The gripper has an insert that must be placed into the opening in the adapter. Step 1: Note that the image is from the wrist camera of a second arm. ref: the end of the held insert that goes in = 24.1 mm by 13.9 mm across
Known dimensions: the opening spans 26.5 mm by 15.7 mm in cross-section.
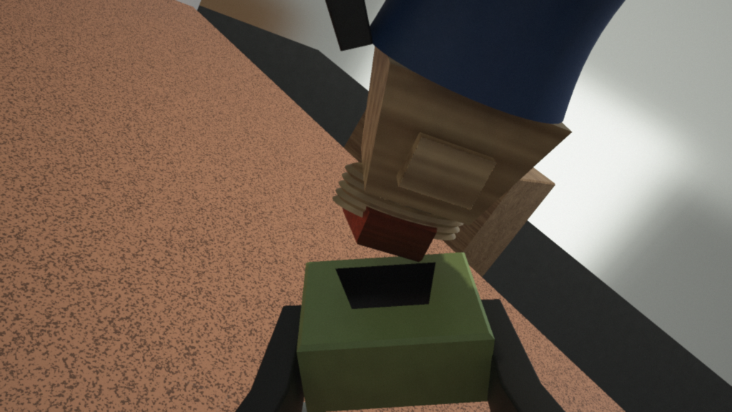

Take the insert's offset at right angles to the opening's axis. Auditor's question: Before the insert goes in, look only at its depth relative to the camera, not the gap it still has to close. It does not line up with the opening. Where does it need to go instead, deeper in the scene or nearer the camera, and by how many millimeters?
Nearer the camera, 7 mm
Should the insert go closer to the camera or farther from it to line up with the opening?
Closer
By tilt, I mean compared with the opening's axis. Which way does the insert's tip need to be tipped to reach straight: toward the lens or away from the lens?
Away from the lens, by 2.5°.
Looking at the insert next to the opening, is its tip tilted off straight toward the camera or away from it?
Its tip is tilted off toward the camera.
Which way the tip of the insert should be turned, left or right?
It should be turned to the right.
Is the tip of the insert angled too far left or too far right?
Too far left
